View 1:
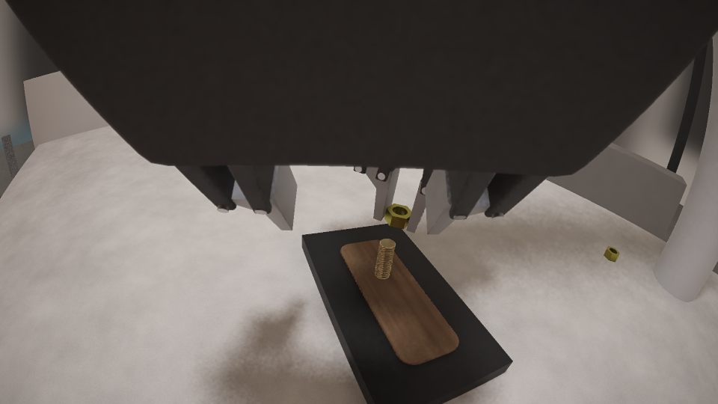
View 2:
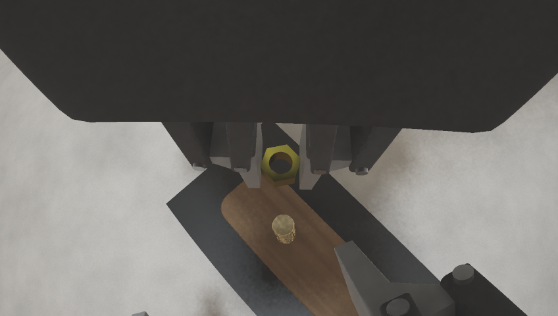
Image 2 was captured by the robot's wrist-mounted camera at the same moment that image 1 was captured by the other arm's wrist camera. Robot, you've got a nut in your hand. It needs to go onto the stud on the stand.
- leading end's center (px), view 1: (397, 221)
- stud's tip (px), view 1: (387, 242)
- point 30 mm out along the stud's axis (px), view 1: (395, 199)
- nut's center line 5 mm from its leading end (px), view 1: (398, 215)
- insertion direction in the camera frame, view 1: [-0.09, 0.88, 0.47]
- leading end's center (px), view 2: (280, 169)
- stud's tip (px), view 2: (283, 224)
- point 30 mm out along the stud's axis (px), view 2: (278, 207)
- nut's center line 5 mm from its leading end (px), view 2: (280, 165)
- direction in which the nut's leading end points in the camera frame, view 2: [-0.01, 0.38, 0.92]
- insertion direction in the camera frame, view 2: [0.07, 0.40, 0.91]
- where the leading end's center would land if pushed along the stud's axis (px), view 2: (280, 170)
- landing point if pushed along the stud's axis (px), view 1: (397, 222)
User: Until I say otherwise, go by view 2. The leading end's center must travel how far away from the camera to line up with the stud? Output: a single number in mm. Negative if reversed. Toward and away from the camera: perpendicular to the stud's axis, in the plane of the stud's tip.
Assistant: -25.7
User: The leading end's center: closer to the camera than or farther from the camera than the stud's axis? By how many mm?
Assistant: 25.7 mm farther
